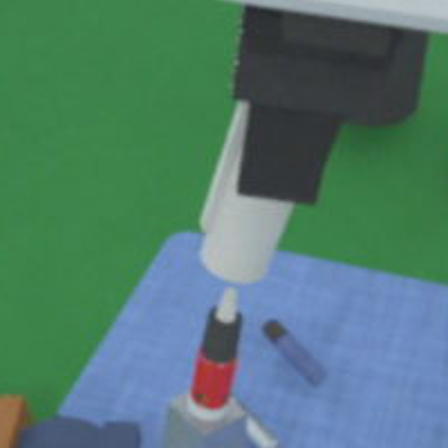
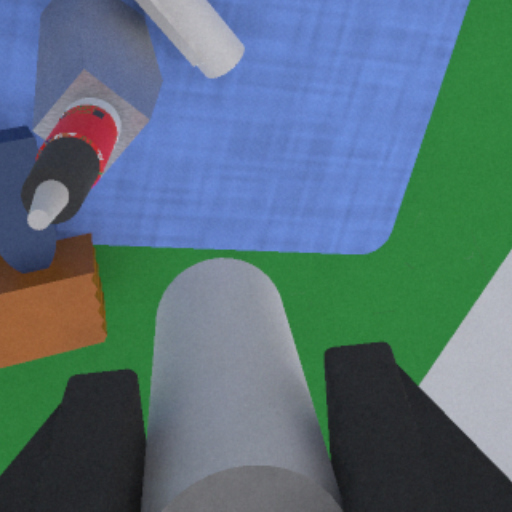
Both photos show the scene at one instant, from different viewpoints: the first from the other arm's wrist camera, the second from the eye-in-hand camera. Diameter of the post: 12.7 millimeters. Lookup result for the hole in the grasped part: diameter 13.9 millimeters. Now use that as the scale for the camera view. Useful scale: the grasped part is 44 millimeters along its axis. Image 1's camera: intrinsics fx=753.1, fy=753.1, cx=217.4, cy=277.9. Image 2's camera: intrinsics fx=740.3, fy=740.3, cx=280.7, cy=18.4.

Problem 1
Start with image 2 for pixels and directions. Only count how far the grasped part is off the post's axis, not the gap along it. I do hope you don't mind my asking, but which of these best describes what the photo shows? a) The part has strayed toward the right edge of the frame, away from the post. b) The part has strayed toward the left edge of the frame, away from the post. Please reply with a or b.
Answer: a
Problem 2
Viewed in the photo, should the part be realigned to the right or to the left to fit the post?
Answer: Left
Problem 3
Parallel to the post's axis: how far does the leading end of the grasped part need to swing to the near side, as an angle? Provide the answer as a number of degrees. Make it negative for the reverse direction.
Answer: 8
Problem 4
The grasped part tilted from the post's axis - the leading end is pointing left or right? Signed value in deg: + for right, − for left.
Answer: -1
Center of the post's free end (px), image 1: x=230, y=291
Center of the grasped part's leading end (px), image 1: x=232, y=262
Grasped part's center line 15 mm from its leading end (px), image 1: x=250, y=215
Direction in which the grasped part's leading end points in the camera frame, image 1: [-0.28, 0.75, 0.60]
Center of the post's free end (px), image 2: x=38, y=219
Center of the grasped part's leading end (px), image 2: x=220, y=319
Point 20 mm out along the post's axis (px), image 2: x=4, y=281
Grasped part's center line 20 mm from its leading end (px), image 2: x=229, y=401
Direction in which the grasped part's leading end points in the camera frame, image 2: [-0.13, -0.06, 0.99]
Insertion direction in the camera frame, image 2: [-0.07, -0.19, 0.98]
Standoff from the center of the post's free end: 30 mm
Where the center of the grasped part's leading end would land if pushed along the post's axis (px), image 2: x=222, y=219
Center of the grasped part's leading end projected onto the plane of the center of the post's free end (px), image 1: x=214, y=352
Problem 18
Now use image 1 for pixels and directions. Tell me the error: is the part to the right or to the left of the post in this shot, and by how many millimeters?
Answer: To the left, 1 millimeter
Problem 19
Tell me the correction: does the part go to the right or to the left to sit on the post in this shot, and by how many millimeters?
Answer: To the right, 1 millimeter
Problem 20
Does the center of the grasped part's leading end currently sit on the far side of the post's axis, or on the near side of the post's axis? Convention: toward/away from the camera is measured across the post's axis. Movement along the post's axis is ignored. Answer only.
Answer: Near side
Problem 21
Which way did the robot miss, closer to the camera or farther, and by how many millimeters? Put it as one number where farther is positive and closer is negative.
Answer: -32 mm
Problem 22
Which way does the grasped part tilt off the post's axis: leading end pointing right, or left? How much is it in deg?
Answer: 8° left
